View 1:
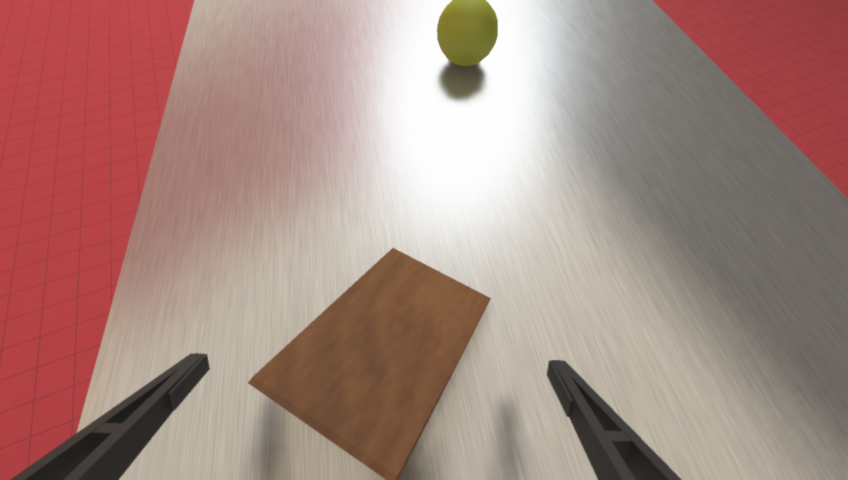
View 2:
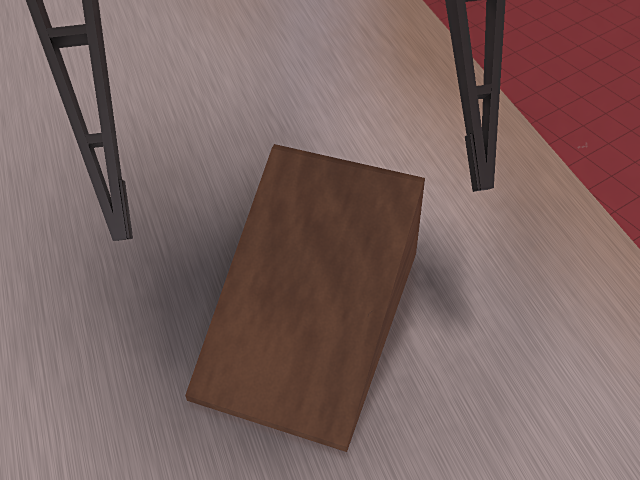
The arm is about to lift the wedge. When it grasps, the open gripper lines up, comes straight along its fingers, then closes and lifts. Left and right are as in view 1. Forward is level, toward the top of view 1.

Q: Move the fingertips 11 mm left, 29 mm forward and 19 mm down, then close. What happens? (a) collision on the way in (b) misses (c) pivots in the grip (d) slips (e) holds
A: d

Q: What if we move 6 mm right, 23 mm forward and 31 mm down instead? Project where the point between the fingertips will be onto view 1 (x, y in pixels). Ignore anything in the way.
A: (405, 322)

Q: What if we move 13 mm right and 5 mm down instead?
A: (426, 368)

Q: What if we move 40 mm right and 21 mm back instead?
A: (533, 451)

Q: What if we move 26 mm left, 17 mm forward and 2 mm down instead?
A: (299, 307)
